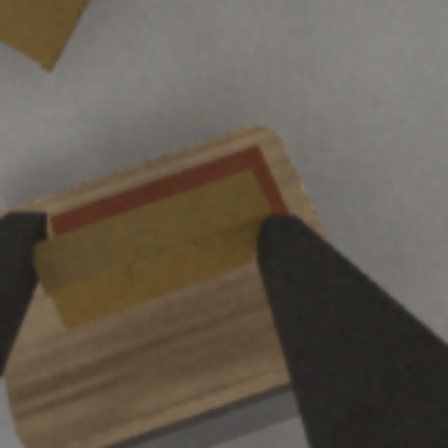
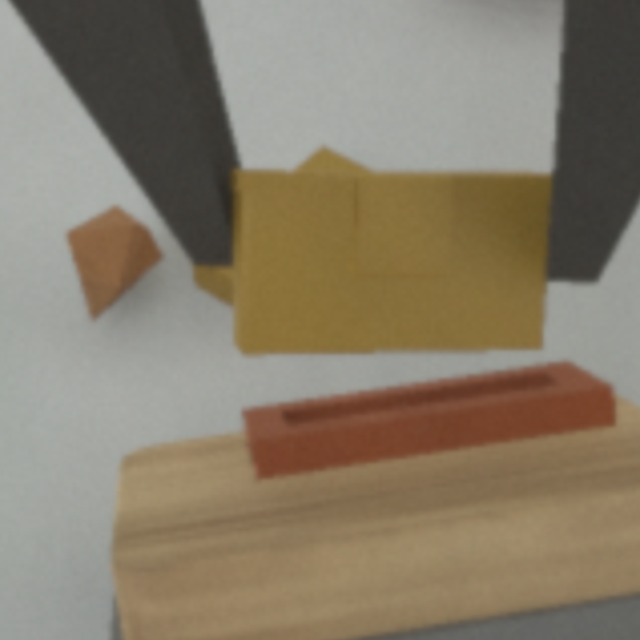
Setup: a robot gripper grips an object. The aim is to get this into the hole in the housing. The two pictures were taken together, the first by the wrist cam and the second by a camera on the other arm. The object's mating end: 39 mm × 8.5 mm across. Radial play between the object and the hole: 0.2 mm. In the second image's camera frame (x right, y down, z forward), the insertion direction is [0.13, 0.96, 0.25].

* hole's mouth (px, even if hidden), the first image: [167, 217]
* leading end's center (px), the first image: [153, 277]
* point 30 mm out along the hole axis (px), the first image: [144, 148]
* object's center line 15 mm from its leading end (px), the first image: [152, 245]
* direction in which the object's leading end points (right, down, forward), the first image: [0.00, 0.45, 0.89]
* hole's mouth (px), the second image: [419, 398]
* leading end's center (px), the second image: [387, 346]
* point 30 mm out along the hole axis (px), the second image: [397, 186]
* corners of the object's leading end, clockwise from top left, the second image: [231, 343], [520, 338], [544, 350], [241, 356]
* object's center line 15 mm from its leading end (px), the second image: [392, 228]
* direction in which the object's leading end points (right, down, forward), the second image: [-0.02, 0.97, 0.26]
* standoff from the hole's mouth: 11 mm
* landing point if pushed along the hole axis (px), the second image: [396, 432]
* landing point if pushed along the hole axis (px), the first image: [161, 296]

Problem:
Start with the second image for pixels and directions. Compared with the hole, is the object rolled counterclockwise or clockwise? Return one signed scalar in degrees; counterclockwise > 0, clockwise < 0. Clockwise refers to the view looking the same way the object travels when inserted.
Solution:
4

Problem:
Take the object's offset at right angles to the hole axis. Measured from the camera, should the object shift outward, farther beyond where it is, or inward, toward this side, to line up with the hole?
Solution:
Outward

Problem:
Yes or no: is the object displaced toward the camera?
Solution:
Yes

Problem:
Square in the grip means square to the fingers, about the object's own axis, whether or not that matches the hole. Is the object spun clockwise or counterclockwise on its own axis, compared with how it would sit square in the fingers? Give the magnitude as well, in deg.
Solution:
22 deg counterclockwise

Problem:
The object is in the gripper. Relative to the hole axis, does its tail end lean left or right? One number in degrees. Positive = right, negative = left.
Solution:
8

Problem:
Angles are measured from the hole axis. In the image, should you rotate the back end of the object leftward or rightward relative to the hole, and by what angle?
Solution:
Leftward, 8°

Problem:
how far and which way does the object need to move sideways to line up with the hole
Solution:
4 mm right

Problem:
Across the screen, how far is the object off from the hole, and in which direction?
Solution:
4 mm to the left

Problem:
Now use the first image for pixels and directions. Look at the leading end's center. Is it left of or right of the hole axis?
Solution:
left
